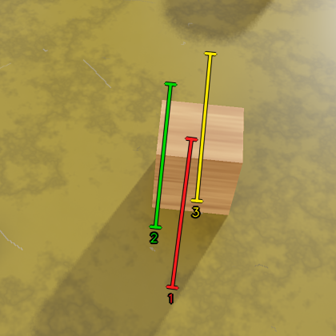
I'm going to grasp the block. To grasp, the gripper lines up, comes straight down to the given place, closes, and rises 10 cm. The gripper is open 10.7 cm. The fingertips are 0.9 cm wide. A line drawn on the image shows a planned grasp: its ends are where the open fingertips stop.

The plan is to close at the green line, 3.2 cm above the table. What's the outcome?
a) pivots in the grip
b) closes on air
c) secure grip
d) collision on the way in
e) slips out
c
